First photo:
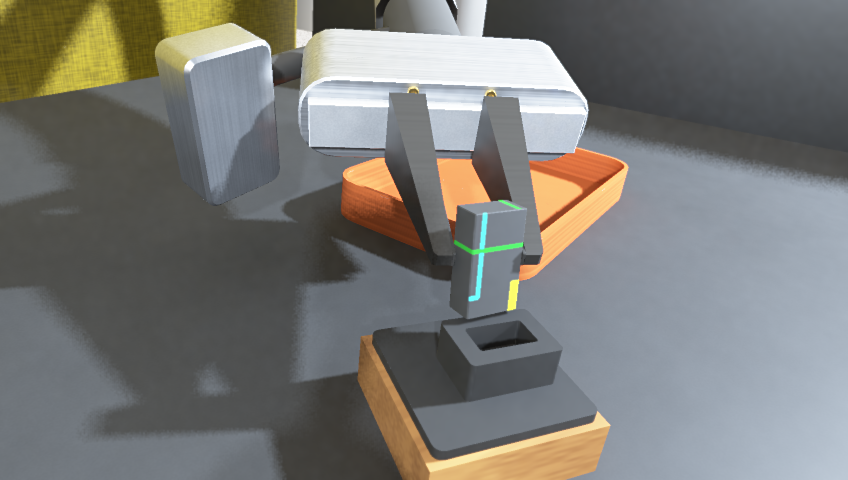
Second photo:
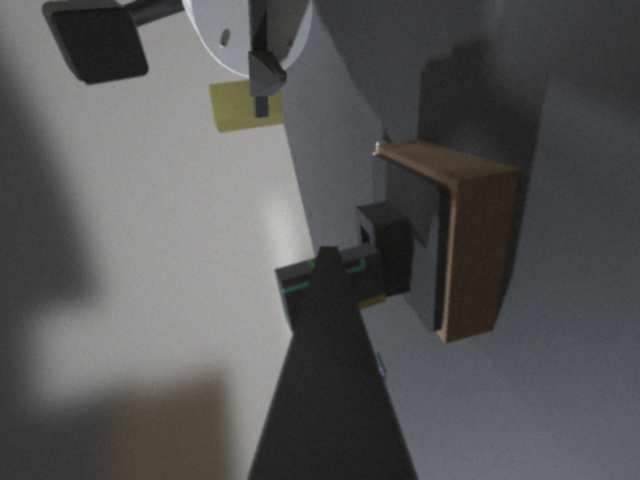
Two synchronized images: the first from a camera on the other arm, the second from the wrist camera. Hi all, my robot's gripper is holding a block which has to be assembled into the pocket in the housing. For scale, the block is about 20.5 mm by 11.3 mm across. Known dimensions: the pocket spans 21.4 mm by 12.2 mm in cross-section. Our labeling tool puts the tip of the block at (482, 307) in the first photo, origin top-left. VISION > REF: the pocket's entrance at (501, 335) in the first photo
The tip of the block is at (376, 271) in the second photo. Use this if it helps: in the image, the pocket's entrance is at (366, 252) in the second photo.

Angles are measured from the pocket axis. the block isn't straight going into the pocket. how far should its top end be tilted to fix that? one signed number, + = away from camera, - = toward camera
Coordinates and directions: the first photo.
-6°

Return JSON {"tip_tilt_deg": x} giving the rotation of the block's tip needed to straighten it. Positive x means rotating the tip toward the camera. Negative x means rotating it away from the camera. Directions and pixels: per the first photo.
{"tip_tilt_deg": -6}

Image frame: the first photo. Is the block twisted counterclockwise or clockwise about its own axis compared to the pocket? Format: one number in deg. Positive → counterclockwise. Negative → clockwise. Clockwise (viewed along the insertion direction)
6

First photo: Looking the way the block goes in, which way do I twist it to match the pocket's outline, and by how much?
Clockwise, 6°

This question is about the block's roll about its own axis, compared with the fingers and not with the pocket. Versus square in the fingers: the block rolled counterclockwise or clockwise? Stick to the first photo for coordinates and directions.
counterclockwise

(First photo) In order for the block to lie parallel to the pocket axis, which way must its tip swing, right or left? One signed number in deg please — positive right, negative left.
-5

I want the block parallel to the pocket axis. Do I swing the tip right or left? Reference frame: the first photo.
left

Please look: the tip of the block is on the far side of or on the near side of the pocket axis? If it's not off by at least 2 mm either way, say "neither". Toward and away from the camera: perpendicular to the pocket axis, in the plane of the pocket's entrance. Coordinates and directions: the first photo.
far side

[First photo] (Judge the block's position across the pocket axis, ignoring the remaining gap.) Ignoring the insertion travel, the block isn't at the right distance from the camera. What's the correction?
Bring it closer to the camera.

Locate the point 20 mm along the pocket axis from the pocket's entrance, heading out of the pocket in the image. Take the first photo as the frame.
(512, 282)

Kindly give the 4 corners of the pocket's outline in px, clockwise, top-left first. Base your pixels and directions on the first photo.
(463, 328), (519, 320), (539, 341), (481, 351)

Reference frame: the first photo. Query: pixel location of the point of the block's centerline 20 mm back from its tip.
(487, 253)

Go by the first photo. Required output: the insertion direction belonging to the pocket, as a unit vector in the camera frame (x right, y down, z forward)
[-0.11, 0.89, 0.44]

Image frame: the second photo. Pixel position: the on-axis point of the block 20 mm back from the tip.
(327, 287)

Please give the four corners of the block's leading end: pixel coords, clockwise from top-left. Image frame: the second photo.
(367, 242), (381, 251), (386, 302), (372, 289)

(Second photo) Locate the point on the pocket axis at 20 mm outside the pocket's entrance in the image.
(319, 262)

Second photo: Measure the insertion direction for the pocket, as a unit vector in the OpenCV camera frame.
[0.97, -0.20, 0.16]

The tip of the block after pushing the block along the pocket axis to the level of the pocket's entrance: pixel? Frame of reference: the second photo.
(379, 271)

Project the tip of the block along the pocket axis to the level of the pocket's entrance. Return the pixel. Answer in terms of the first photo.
(481, 310)

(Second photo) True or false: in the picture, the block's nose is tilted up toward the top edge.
True
